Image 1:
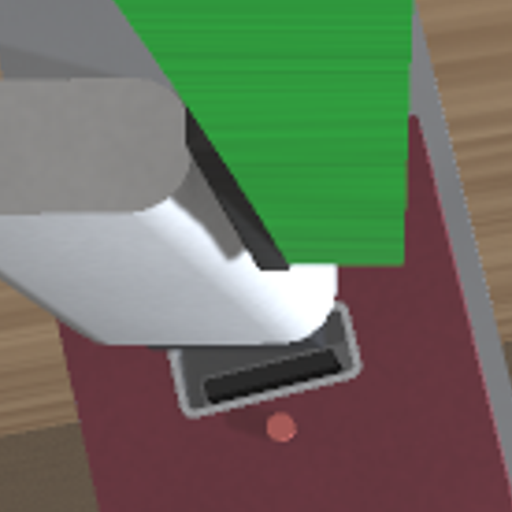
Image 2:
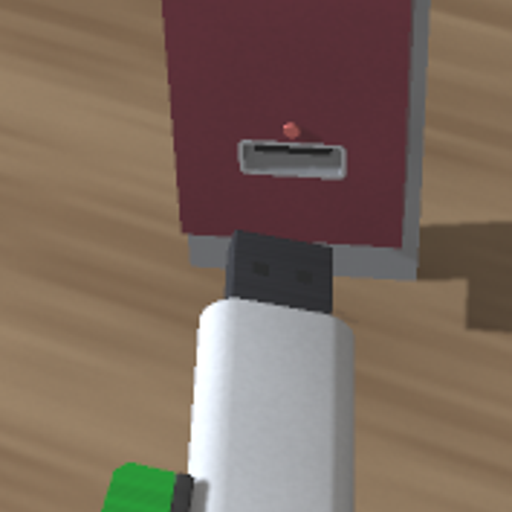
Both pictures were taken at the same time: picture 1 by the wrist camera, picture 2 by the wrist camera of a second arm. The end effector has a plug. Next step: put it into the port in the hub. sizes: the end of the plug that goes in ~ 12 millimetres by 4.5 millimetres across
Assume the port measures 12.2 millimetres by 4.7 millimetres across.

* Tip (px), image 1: (237, 318)
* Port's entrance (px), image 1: (265, 359)
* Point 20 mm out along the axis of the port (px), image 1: (228, 304)
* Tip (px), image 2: (279, 249)
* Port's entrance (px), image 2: (292, 159)
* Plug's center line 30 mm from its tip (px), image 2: (271, 455)
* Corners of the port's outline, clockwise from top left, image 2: (242, 143), (341, 149), (341, 175), (244, 170)
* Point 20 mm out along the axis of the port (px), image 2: (275, 280)
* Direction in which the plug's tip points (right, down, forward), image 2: [0.04, -0.72, 0.70]
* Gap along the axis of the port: 14.9 mm
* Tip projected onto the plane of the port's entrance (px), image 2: (292, 159)
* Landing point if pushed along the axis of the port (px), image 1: (264, 358)

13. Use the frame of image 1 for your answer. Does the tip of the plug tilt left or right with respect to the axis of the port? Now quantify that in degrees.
Right, 4 degrees

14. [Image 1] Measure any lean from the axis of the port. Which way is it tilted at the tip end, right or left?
right

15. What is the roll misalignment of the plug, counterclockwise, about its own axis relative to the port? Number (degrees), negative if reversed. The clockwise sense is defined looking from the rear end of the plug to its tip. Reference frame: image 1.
-15

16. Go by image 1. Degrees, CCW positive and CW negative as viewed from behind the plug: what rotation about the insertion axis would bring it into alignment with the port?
15°

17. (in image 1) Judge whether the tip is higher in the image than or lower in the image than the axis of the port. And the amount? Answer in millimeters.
Higher, 0.1 mm

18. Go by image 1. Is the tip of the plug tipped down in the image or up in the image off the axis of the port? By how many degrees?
Up, 1 degree

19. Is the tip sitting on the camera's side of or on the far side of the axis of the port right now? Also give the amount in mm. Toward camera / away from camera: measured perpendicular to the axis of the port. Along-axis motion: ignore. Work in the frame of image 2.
Far side, 0.1 mm
